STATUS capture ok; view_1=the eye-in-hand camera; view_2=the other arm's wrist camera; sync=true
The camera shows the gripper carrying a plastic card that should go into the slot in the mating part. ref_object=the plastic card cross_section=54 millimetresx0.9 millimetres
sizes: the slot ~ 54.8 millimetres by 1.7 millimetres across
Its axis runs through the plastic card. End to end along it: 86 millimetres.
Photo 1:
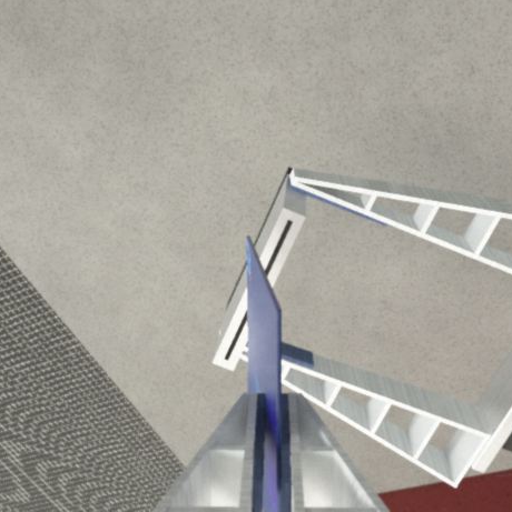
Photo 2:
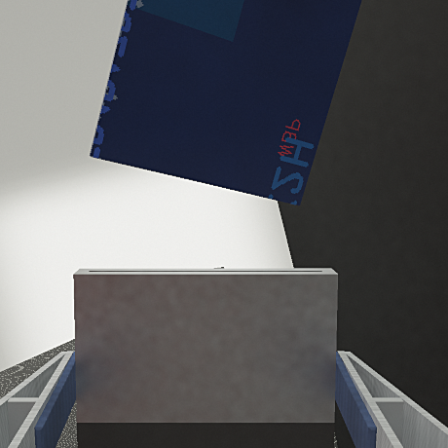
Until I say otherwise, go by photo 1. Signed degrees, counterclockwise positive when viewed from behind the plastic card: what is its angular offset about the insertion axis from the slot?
+22.7
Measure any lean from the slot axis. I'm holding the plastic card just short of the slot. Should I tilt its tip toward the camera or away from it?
Toward the camera.
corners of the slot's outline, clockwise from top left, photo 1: (287, 221), (292, 223), (229, 359), (224, 357)
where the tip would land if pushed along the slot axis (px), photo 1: (254, 294)
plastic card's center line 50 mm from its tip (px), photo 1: (262, 385)
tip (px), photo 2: (202, 183)
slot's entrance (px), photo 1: (256, 293)
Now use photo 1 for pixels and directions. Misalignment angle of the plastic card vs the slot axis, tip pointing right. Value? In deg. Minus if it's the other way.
-6.4
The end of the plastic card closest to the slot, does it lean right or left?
It leans left.
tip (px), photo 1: (248, 325)
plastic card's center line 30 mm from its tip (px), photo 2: (237, 54)
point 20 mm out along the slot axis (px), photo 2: (205, 185)
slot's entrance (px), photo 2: (205, 271)
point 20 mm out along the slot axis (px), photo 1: (251, 323)
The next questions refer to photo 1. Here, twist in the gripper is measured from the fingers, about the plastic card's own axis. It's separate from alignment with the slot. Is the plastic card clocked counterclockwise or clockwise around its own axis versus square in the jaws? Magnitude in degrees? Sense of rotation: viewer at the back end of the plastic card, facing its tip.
counterclockwise, 0.7°
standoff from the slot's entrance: 21 mm
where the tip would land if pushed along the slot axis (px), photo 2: (202, 270)
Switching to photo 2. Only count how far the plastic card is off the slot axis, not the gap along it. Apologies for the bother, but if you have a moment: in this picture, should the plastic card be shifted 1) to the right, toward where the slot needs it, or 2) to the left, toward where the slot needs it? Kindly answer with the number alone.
1
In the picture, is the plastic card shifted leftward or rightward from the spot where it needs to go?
It's shifted leftward.
